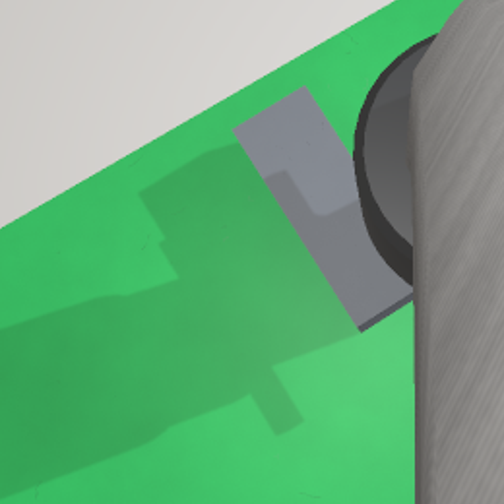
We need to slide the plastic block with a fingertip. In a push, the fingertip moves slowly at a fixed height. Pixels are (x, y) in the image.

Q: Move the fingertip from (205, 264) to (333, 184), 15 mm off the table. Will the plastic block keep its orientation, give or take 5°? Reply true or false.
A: false
